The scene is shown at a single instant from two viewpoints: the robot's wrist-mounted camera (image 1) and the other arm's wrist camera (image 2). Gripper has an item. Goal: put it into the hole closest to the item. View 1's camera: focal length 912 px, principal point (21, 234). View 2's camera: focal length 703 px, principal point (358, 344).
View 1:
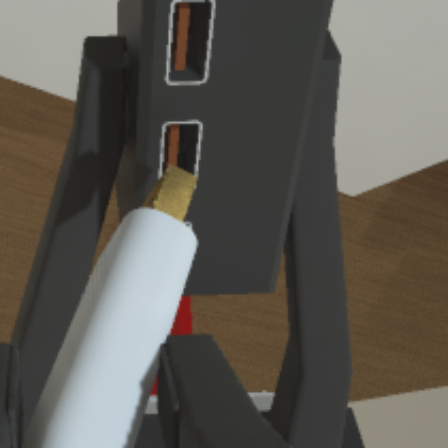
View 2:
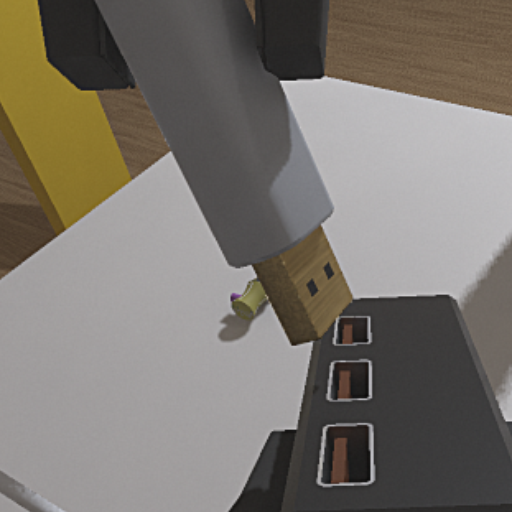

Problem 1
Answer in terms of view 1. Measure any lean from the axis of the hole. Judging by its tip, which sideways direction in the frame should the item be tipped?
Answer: Left
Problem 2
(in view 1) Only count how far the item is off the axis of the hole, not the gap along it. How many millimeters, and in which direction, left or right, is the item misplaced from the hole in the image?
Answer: 3.0 mm, left
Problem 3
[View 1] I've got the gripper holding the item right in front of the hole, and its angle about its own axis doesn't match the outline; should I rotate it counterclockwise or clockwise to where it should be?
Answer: Rotate it 22° counterclockwise.
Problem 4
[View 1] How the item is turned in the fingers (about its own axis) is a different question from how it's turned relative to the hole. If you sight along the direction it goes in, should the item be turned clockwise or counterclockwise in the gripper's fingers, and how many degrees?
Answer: Counterclockwise, 23 degrees
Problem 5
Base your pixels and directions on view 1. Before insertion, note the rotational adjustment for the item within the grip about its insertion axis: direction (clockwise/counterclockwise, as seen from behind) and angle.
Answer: Counterclockwise, 23°
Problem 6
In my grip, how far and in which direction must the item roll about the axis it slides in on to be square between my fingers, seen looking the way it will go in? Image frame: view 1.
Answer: 23° counterclockwise
